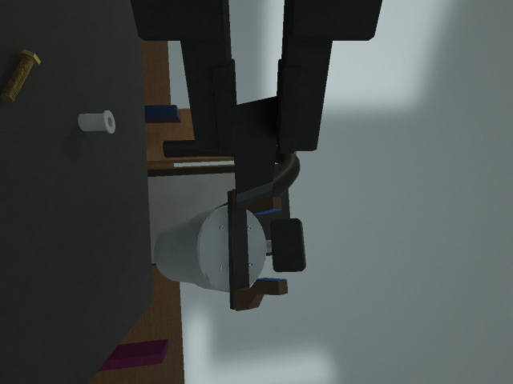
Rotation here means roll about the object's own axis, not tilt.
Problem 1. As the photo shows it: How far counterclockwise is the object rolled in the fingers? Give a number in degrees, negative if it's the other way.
29
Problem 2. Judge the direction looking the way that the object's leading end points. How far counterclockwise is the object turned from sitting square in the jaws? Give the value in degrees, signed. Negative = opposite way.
29
